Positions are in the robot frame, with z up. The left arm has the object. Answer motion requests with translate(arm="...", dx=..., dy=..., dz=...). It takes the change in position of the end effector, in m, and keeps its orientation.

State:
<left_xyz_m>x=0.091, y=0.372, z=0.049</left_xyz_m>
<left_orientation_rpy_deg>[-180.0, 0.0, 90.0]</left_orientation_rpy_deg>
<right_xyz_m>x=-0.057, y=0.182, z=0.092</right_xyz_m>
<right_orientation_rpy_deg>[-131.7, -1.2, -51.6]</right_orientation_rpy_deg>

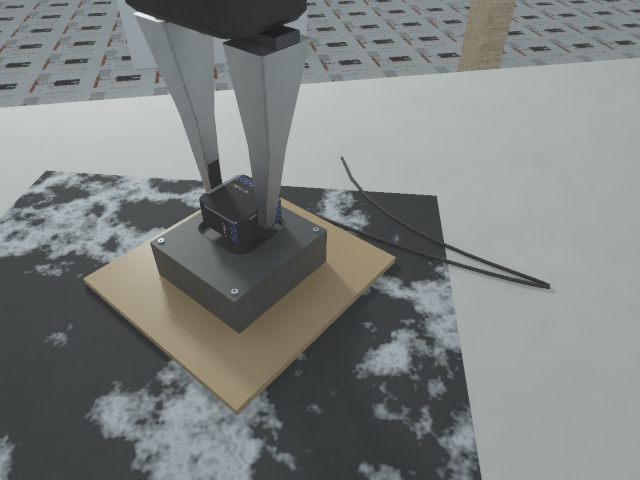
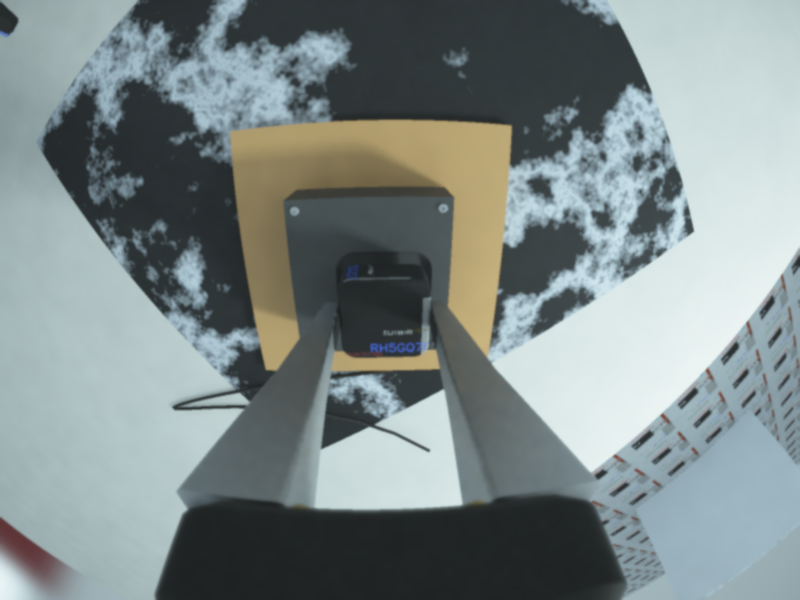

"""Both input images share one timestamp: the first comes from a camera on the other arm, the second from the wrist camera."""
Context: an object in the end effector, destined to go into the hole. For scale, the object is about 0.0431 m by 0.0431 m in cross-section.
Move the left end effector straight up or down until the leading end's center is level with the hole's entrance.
translate(arm="left", dx=0.000, dy=0.000, dz=-0.005)

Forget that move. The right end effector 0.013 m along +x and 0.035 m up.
translate(arm="right", dx=0.013, dy=0.000, dz=0.035)
